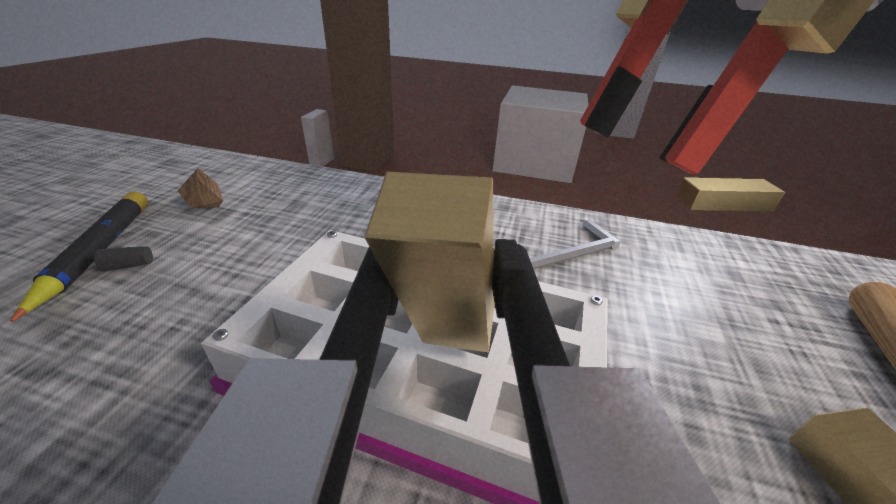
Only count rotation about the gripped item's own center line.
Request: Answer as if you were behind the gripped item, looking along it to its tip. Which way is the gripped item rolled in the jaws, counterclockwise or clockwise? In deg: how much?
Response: clockwise, 9°
